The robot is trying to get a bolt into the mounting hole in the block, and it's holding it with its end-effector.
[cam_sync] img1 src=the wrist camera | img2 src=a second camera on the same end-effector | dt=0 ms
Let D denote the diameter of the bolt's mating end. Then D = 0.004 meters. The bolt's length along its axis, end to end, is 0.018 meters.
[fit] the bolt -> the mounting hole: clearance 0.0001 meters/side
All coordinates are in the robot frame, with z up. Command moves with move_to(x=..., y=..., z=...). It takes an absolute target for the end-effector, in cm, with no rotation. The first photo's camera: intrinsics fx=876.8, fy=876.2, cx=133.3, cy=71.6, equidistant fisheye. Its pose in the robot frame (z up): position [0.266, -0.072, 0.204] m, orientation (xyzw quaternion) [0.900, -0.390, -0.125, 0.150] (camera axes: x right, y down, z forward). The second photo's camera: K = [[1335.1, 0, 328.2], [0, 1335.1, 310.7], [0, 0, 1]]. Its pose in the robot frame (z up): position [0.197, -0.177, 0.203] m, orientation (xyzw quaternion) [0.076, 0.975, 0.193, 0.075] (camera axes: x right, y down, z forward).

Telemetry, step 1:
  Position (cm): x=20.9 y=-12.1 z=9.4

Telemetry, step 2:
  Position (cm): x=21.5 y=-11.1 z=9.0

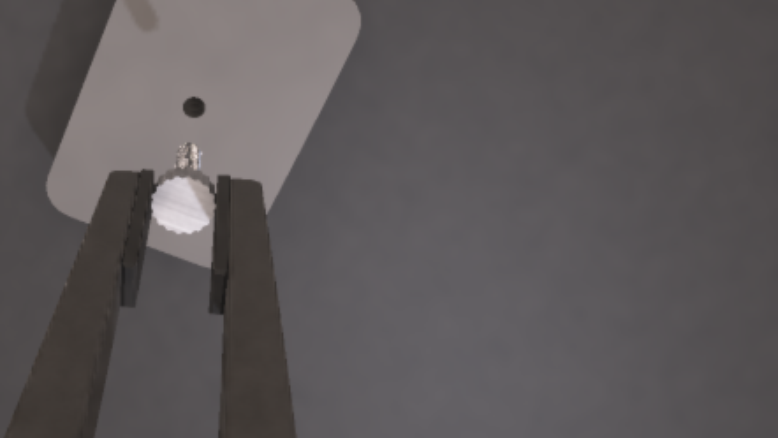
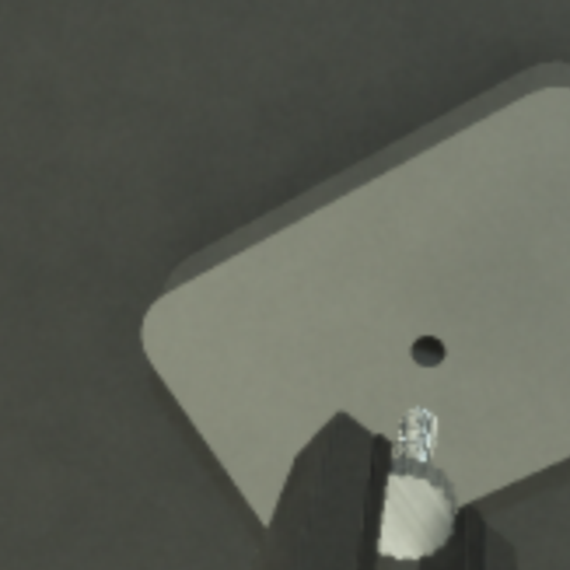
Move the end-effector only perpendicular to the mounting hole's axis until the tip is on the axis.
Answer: move_to(x=21.5, y=-11.1, z=9.0)
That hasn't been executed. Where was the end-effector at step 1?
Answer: x=20.9 y=-12.1 z=9.4
